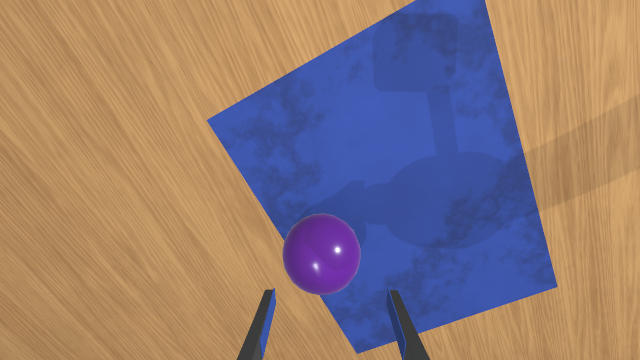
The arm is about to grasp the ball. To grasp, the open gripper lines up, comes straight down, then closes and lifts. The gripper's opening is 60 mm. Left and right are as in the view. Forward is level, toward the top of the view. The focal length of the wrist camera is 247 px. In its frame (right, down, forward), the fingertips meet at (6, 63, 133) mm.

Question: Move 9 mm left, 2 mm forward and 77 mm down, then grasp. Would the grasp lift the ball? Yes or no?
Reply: No

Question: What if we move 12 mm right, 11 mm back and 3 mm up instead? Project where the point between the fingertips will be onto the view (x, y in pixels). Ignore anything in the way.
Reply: (353, 317)

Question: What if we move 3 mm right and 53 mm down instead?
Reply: (332, 240)
